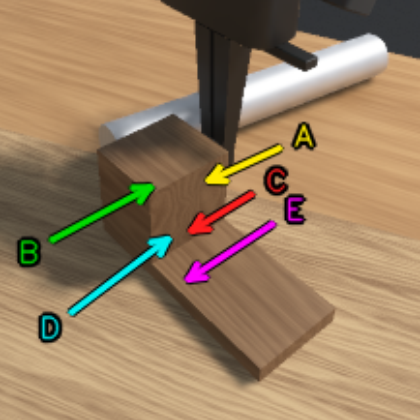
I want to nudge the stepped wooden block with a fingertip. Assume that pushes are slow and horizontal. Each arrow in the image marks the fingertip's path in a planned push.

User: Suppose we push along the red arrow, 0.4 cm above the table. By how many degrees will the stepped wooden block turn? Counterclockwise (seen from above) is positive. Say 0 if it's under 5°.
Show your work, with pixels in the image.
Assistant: The push goes from (251, 194) to (192, 230).
In the image, it goes mostly left.
The center of mass is at (179, 213). Projected to the push's height, it's at (179, 238).
The push's line passes through the center of mass.
Pushing left, through the center of mass, slides it with almost no turn.
Answer: 0
